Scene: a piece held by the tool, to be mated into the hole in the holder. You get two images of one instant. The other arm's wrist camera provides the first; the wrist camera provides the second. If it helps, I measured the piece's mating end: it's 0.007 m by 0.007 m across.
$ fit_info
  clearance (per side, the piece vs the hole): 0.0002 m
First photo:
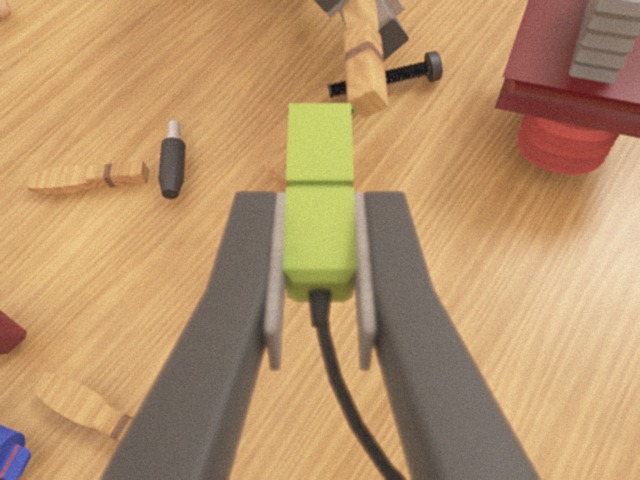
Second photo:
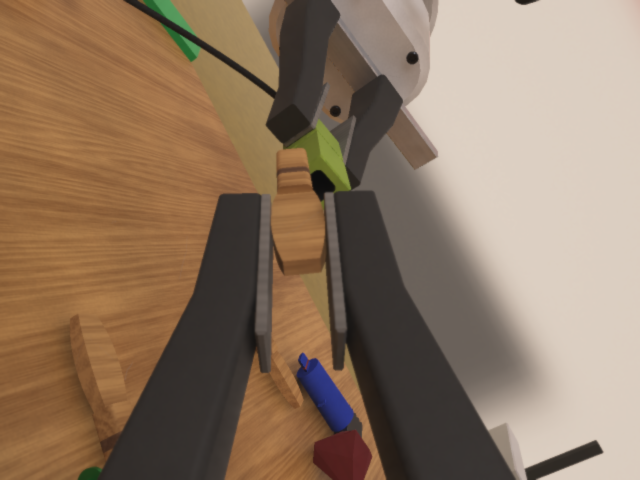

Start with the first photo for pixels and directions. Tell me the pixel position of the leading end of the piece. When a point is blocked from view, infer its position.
(368, 104)
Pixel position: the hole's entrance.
(320, 122)
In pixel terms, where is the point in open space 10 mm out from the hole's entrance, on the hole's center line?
(320, 87)
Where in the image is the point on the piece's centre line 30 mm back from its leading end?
(359, 9)
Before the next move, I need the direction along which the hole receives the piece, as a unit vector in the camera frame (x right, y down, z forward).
[0.00, 0.88, -0.48]
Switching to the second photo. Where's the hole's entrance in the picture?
(317, 187)
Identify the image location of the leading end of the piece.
(292, 162)
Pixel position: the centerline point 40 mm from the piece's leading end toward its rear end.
(300, 249)
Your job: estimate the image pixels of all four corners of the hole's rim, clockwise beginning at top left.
(296, 185), (319, 167), (337, 188), (314, 206)
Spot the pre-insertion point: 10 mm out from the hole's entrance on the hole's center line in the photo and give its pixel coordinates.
(319, 204)
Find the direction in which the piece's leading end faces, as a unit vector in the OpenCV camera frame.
[-0.08, -0.49, 0.87]
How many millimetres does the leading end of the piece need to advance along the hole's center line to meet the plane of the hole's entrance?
4.5 mm
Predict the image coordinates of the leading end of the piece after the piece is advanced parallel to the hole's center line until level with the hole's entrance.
(292, 155)
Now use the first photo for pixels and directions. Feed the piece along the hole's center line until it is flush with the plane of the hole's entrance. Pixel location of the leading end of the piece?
(369, 121)
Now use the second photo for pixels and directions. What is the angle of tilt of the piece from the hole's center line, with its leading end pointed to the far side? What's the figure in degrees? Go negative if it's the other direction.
-1
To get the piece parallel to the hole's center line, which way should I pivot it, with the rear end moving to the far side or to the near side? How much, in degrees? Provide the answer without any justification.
near side, 1°
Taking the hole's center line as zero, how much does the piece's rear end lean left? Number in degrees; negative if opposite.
-1
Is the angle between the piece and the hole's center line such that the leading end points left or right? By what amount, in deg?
left, 1°
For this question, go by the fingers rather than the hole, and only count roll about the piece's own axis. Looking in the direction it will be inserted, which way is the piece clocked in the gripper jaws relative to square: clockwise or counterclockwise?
Counterclockwise
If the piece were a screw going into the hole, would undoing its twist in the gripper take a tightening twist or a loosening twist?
It would take a tightening twist of 4 degrees.
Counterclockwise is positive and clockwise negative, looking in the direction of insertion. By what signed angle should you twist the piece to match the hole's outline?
+35°
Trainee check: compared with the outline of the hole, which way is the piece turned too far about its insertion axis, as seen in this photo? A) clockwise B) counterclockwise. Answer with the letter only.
A
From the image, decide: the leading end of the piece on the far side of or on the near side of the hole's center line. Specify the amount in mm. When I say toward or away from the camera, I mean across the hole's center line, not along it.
near side, 8.7 mm
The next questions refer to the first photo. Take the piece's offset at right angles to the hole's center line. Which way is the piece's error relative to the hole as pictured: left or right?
Right
